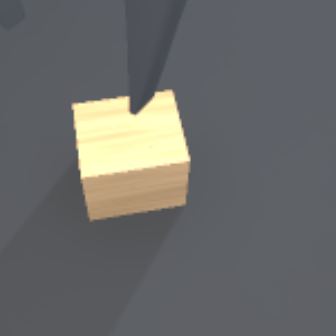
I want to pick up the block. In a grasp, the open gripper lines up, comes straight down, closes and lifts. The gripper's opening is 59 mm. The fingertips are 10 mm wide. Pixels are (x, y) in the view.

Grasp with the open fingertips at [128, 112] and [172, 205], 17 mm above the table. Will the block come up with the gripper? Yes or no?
Yes
